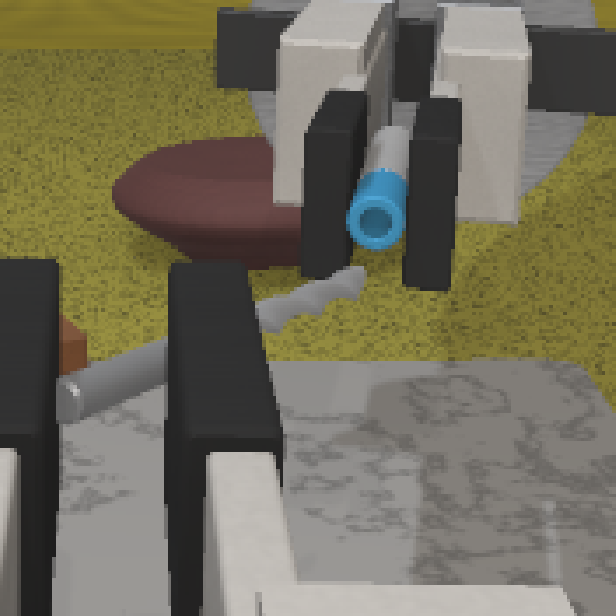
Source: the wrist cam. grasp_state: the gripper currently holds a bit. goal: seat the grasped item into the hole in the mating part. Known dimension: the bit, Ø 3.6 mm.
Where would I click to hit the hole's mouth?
(375, 223)
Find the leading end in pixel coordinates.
(357, 281)
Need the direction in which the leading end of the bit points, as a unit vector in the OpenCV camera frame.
[0.55, -0.04, 0.83]
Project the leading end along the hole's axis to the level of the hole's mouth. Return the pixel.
(376, 210)
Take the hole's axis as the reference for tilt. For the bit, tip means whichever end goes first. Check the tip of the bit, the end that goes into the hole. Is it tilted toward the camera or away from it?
Away from it
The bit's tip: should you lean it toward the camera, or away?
toward
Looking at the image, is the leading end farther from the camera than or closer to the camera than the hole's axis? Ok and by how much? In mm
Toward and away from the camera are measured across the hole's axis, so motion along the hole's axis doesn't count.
closer, 1.8 mm
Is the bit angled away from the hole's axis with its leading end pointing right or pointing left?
right
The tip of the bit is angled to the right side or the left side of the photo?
It is angled to the right side.
